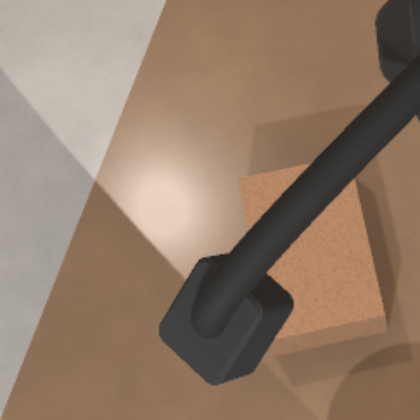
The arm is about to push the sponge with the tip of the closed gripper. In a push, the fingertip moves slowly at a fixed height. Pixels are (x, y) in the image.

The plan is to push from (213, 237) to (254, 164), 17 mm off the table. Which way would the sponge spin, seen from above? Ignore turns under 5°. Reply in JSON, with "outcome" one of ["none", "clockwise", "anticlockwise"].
{"outcome": "clockwise"}
